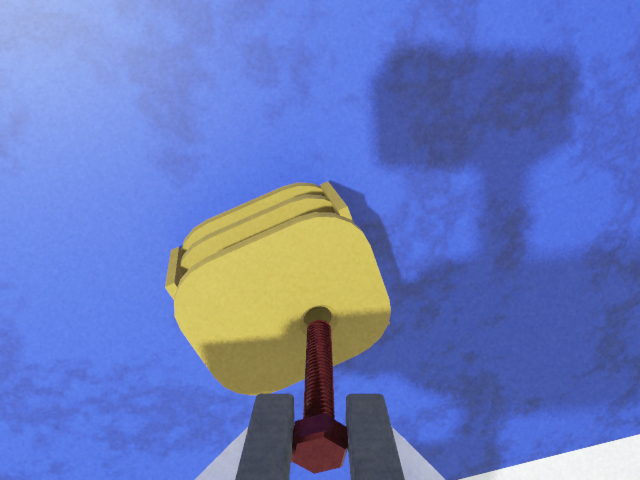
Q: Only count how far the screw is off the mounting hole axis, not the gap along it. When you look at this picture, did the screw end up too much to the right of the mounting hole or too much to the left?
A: left

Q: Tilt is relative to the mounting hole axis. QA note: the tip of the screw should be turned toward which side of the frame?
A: Left
